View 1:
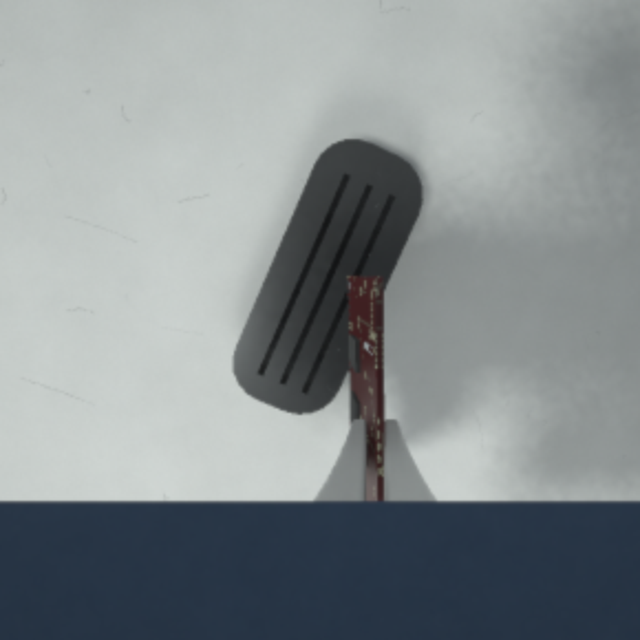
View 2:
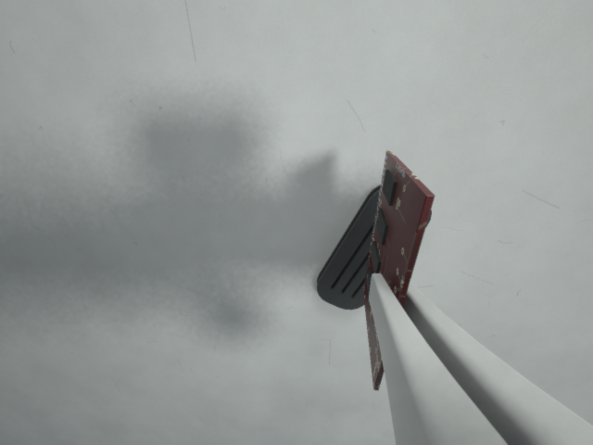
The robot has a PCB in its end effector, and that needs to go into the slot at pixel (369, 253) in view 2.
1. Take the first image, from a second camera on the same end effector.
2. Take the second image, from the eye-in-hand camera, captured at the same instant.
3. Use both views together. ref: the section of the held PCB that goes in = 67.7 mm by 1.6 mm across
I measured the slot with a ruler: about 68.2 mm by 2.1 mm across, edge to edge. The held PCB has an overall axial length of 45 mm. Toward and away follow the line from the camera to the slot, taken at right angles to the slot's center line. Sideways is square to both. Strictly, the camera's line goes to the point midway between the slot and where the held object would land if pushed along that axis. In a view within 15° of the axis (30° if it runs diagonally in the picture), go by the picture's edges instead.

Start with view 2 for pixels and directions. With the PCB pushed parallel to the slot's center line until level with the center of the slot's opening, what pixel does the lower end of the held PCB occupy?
[363, 208]

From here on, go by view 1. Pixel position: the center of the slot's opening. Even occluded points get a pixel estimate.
[325, 286]

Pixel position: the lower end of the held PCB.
[352, 403]

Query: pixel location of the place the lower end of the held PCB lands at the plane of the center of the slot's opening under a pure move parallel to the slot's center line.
[349, 374]

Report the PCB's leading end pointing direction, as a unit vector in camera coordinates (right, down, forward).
[-0.16, -0.06, 0.99]

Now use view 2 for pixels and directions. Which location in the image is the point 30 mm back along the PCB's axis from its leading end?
[386, 278]

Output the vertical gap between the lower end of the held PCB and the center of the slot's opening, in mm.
30 mm

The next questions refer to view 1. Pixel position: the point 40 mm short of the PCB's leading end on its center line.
[376, 452]

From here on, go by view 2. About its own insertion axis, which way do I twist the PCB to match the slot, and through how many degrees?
Clockwise, through 24.5 degrees.

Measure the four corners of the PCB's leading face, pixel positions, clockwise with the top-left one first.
[385, 154], [390, 154], [366, 288], [363, 288]

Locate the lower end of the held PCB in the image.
[374, 231]

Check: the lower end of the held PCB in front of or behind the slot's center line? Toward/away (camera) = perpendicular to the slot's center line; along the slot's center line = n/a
in front

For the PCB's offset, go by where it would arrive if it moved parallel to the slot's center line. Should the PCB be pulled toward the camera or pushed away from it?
pushed

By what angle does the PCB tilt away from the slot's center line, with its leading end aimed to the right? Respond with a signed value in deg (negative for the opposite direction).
6.1

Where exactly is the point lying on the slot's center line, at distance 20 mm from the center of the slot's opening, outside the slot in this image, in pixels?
[377, 273]

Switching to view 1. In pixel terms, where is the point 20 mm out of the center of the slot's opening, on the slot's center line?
[324, 293]

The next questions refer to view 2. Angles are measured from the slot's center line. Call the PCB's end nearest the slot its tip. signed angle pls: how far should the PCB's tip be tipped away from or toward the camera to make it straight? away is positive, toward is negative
+1.9°

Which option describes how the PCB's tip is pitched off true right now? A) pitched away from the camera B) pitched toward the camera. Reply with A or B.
B

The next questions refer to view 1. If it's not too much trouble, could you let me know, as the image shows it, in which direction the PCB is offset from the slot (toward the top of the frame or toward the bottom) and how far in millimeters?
Toward the bottom of the frame, 28 mm
